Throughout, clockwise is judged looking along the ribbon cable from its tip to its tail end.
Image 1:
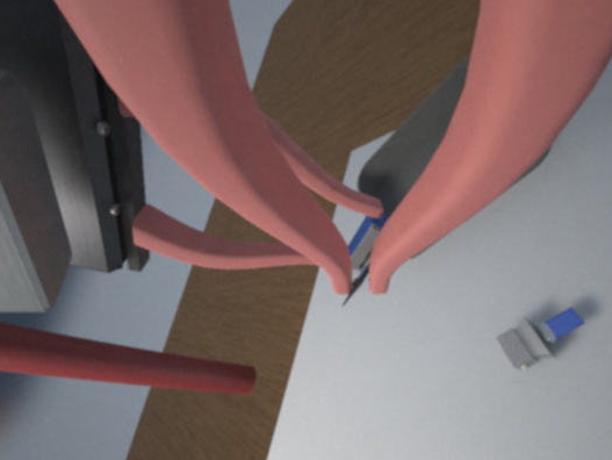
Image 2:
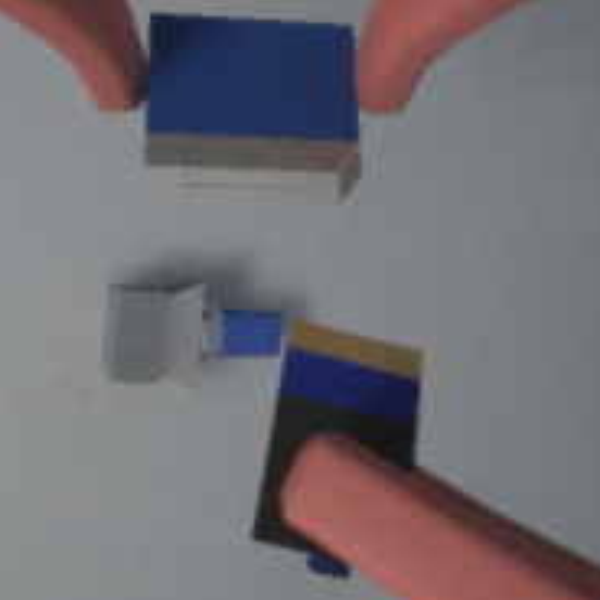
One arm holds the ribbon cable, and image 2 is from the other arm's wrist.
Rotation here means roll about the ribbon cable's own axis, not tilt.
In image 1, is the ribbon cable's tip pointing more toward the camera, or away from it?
Away
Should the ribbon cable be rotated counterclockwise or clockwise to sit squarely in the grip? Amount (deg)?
30° clockwise
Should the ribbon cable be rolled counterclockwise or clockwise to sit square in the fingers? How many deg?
30° clockwise
